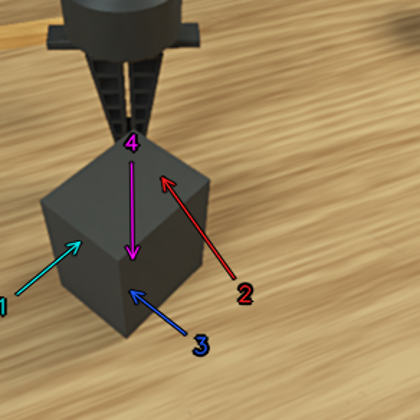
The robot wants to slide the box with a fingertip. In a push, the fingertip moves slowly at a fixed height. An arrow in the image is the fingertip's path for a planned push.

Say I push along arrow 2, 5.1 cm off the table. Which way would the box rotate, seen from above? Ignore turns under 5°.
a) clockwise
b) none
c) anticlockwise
c
